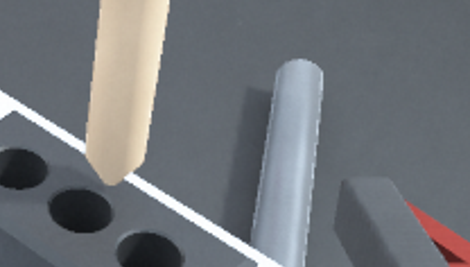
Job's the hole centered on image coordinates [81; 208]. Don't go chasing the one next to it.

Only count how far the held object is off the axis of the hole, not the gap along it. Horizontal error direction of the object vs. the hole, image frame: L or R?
R

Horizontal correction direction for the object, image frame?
left

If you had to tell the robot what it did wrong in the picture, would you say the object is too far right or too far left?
I'd say it's too far right.

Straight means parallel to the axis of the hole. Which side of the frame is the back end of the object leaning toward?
Left

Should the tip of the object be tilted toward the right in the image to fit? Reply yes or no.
no

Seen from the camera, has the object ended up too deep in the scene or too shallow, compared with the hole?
Too deep

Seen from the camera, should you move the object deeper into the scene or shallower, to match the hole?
Shallower

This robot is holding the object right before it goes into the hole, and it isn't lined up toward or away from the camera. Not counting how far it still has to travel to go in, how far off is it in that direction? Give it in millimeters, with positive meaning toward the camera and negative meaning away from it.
-6.7 mm
